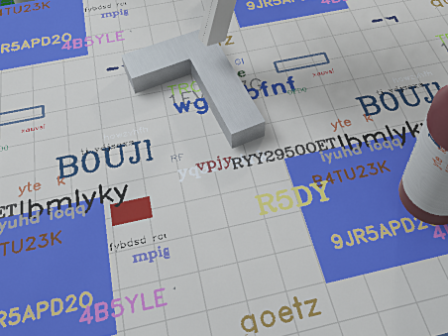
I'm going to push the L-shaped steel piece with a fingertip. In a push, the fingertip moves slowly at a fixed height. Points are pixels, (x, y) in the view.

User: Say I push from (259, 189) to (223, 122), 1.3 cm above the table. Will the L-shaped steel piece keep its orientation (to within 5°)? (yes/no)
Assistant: yes
